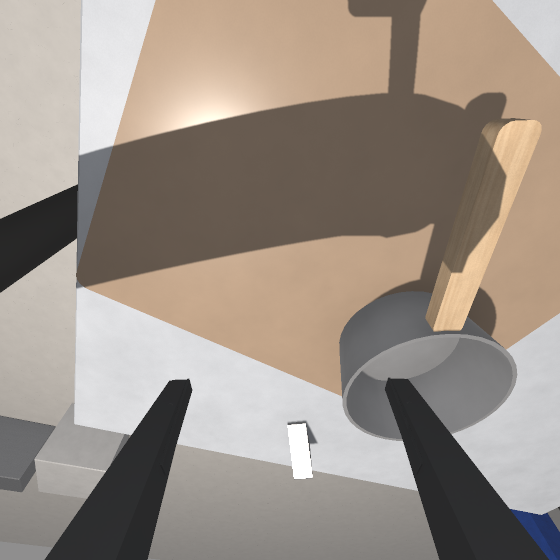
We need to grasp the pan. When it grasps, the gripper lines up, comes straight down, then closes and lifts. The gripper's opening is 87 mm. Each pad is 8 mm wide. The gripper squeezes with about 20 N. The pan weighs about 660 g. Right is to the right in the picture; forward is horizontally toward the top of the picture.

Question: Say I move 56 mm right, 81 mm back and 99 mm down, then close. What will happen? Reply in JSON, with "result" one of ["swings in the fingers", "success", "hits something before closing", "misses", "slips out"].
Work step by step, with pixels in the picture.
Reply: Open fingertips: (298, 349) and (397, 348)
Their height above the table: 47 mm
Way in: clear.
The fingers overlap it by 22 mm from their tips.
Width at the pads: 11 mm
Once gripped, the pads press on it about 25° from head-on.
Weight: about 660 g
Center of mass: (410, 353), 67 mm horizontally from the middle of where it's gripped
That's more twist than the pads can resist.
Answer: {"result": "swings in the fingers"}
